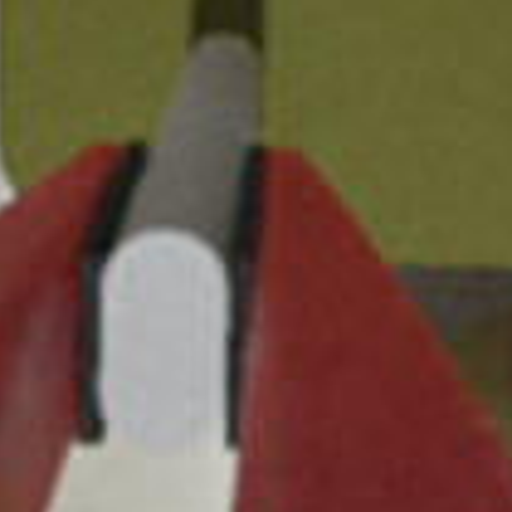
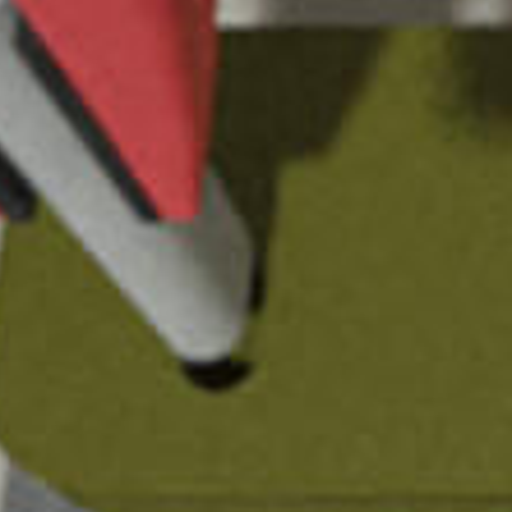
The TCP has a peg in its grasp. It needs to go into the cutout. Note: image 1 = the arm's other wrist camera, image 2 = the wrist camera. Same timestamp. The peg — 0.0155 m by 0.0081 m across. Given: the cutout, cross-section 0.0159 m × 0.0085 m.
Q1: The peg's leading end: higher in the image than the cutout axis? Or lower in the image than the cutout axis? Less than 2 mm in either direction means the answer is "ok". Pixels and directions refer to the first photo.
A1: ok
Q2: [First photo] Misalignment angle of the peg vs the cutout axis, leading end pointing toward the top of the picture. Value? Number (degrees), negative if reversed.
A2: 0.0
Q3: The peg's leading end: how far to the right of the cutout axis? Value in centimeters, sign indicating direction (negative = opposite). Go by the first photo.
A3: 0.03
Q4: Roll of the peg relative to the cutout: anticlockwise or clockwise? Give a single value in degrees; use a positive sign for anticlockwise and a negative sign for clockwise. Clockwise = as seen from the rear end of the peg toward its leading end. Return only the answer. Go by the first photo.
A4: 0.1
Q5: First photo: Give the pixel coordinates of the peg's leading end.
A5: [221, 109]
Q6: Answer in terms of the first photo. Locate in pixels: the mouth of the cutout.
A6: [222, 102]
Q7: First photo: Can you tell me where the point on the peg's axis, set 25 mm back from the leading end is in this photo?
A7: [205, 173]
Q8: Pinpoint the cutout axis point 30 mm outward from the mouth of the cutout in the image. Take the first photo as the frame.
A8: [204, 176]
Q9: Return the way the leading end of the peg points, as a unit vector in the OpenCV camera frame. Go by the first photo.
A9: [-0.04, -0.16, 0.99]
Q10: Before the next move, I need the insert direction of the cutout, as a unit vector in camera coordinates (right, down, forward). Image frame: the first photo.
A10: [-0.04, -0.16, 0.99]
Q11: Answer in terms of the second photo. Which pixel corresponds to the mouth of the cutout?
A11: [222, 321]
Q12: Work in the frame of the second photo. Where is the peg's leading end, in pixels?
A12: [209, 287]
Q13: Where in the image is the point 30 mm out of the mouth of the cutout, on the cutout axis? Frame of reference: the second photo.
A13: [145, 212]
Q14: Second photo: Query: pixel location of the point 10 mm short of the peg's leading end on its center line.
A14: [184, 252]
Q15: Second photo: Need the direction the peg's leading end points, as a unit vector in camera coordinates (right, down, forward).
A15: [0.00, 0.41, 0.91]
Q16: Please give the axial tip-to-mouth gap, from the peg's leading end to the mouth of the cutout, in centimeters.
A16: 0.77
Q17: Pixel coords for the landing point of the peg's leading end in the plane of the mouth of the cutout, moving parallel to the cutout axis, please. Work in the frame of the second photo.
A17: [225, 311]
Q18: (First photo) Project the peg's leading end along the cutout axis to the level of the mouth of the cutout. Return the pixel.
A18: [225, 93]
